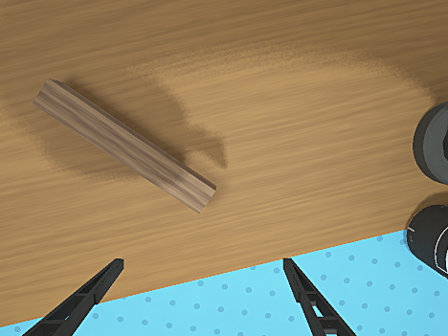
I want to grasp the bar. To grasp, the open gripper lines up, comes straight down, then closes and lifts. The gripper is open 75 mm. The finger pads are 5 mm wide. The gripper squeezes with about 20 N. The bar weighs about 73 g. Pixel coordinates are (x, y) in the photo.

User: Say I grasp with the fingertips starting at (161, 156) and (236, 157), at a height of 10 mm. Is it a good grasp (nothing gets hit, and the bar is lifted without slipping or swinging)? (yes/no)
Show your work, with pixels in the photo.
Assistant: Way in: a finger hits the bar at (157, 160).
Answer: no
